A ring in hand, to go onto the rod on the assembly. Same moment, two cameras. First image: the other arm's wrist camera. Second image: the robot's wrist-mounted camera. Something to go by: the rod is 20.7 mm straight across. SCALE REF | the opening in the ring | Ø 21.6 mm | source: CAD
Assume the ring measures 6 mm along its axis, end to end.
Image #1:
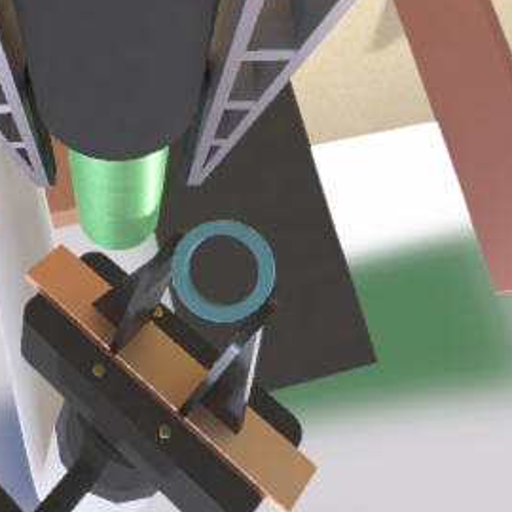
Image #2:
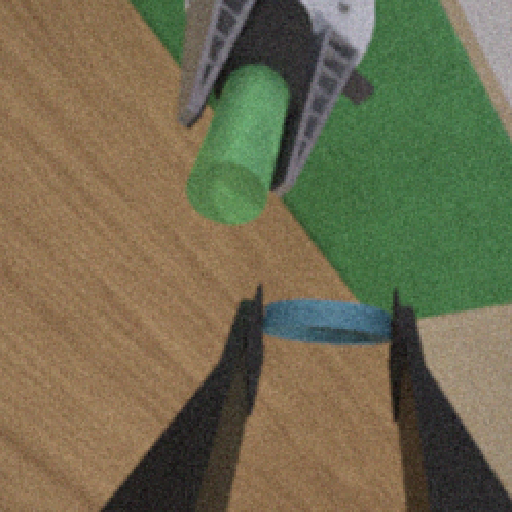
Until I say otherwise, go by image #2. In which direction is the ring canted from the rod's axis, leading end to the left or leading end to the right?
Left
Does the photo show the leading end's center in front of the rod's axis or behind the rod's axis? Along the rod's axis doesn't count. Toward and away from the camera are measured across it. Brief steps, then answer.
Image #2: leading end at (327, 312), rod at (226, 194)
Image #1: leading end at (220, 271), rod at (118, 213)
Let g be the gap along the axis, d the offset away from image #2's camera, and s the offset to the right in image #2
s ≈ 29.1 mm
In image #2 it looks 19.8 mm out along the axis: 0.65 g + 0.75 d - 0.11 s = 19.8
In image #1 it looks 17.2 mm out along the axis: 0.4 g - 0.77 d + 0.5 s = 17.2
Solving: g = 24.6 mm, d = 9.3 mm
Final answer: Behind
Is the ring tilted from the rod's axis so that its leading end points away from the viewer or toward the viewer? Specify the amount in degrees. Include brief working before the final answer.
If it were straight, the ring would be seen about 50° from end-on
It's seen about 80° from end-on
Its back end leans 80 - 50 = 30° away from the viewer, so its leading end points toward the viewer
Final answer: 30° toward
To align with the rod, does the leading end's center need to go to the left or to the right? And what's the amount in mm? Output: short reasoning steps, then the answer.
Leading end at (327, 312), rod at (226, 194)
Gap along the axis ≈ 24.5 mm
Pushed straight on, it lands at (332, 240)
Its miss has a component of 112.2 px to the right
Scale that way ≈ 3.85 px/mm
Offset = 112.2 / 3.85 = 29.1 mm
Final answer: 29.1 mm left
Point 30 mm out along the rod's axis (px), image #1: (118, 252)
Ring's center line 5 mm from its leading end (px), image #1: (223, 269)
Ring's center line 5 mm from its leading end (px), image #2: (326, 334)
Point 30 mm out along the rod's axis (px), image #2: (200, 281)
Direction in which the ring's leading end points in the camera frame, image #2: [0.07, -0.92, 0.37]
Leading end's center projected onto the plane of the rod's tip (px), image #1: (236, 240)
